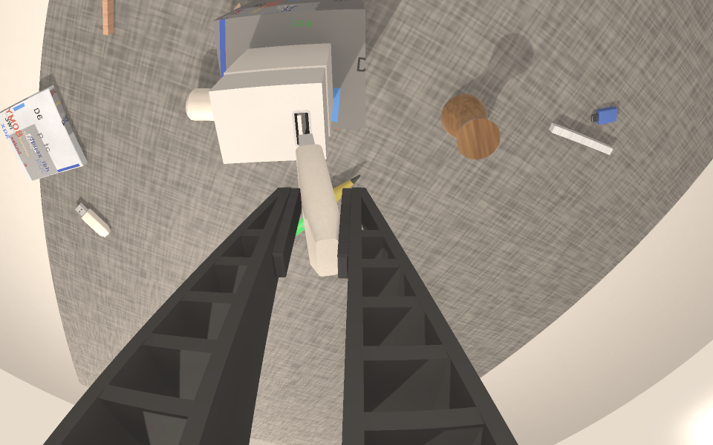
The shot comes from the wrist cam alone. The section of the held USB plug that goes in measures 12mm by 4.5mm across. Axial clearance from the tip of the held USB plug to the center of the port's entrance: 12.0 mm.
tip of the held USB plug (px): (306, 150)
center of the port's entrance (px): (302, 129)
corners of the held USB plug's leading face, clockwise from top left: (298, 134), (312, 133), (314, 165), (300, 167)
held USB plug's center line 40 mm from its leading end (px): (322, 233)
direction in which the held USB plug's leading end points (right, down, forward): [-0.20, -0.64, 0.74]
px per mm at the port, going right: 2.9
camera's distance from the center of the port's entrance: 13.2 cm
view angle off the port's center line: 26°
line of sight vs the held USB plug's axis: 30°
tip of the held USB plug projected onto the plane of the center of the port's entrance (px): (309, 134)
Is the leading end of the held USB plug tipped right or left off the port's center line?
left
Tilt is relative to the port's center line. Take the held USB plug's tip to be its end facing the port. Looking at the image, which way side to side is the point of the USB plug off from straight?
Left
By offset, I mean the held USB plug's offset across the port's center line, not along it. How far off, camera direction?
1 mm too far from the camera.
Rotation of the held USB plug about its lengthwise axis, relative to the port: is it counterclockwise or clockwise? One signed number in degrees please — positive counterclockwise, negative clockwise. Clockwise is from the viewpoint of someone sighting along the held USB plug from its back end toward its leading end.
-1
